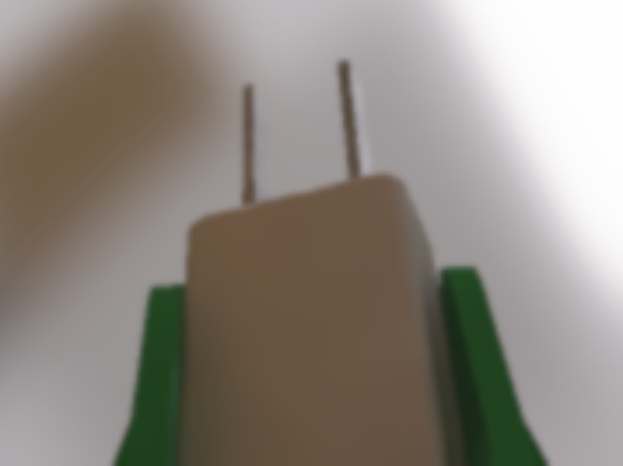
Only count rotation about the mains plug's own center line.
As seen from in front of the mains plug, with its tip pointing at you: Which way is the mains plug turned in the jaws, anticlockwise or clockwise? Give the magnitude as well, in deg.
clockwise, 16.6 degrees
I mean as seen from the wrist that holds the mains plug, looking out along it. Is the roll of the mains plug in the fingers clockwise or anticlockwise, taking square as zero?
anticlockwise
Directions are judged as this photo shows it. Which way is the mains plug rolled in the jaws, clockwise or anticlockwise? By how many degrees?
anticlockwise, 16.6 degrees
